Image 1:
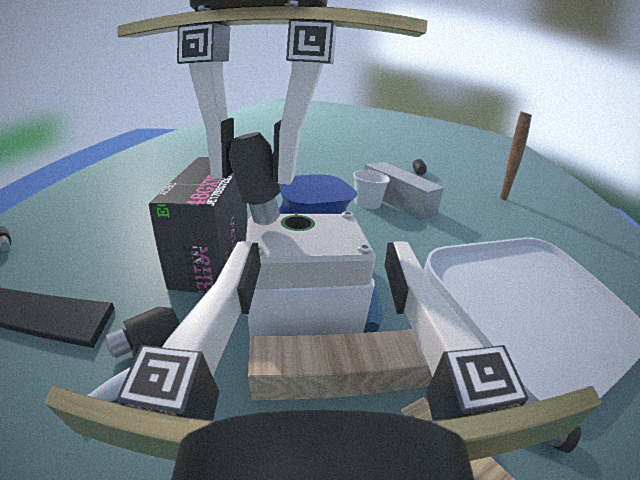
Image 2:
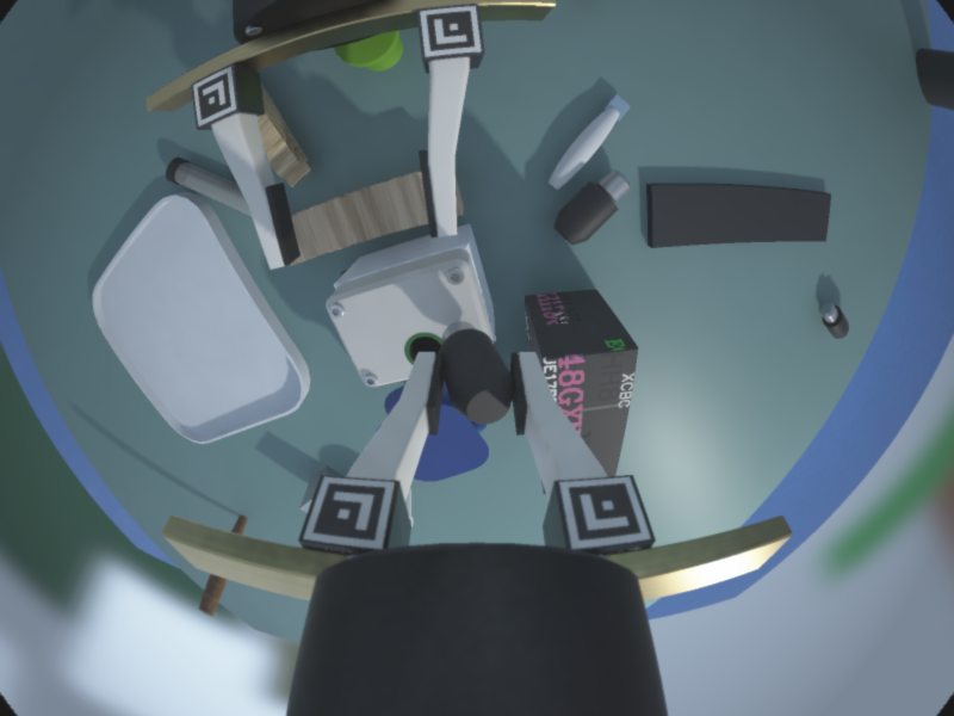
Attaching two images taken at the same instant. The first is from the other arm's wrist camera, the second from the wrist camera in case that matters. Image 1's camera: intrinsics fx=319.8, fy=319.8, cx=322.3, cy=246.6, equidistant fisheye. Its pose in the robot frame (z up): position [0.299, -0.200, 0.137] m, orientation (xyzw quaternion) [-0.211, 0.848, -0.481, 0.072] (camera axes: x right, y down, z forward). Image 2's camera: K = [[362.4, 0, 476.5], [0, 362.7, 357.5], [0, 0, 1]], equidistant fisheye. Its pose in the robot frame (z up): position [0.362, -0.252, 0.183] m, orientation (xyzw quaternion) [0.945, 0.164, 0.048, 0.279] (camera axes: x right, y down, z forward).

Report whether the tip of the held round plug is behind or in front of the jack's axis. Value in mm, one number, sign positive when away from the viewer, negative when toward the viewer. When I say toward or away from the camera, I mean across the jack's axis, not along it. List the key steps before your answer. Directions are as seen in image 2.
Image 2: tip at (458, 334), jack at (426, 351)
Image 1: tip at (267, 220), jack at (297, 222)
Let g be the gap along the axis, d the offset away from image 2's camera, and s the offset to the right in image 2
s ≈ 11.6 mm
In image 2 it looks -8.9 mm out along the axis: 0.54 g + 0.84 d - 0.06 s = -8.9
In image 1 it looks 0.2 mm out along the axis: 0.89 g + 0.44 d + 0.15 s = 0.2
Solving: g = 4.5 mm, d = -12.7 mm
Final answer: -12.7
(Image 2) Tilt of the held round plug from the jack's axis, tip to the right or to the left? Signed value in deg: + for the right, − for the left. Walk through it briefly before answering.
Tip at (458, 334)
30 mm back along its center line: (477, 380)
If it were straight, that would be at (454, 382)
The difference has a component of 22.6 px to the right
At about 3.21 px/mm, that's 22.6 / 3.21 = 7.0 mm
Its tail end leans asin(7.0 / 30) = 13° that way, so its tip points to the left
Final answer: -13
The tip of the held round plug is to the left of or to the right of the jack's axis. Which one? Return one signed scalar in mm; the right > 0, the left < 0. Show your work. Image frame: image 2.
Tip at (458, 334), jack at (426, 351)
Gap along the axis ≈ 4.5 mm
Pushed straight in, it lands at (459, 329)
Its miss has a component of 29.2 px to the right
Scale that way ≈ 2.51 px/mm
Offset = 29.2 / 2.51 = 11.6 mm
Final answer: +11.6
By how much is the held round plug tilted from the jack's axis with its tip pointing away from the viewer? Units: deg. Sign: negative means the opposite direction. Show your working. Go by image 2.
Tip at (458, 334)
30 mm back along its center line: (477, 380)
If it were straight, that would be at (454, 382)
The difference has a component of 3.6 px toward the viewer
At about 2.6 px/mm, that's 3.6 / 2.6 = 1.4 mm
Its tail end leans asin(1.4 / 30) = 3° that way, so its tip points away from the viewer
Final answer: +3
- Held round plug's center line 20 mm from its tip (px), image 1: (257, 183)
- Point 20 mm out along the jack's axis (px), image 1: (299, 187)
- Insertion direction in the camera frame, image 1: [-0.08, 0.85, 0.53]
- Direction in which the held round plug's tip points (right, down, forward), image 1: [0.16, 0.85, 0.50]
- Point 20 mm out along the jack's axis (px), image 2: (419, 380)
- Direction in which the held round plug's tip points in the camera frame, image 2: [-0.24, -0.53, 0.82]
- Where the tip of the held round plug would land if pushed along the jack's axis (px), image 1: (267, 228)
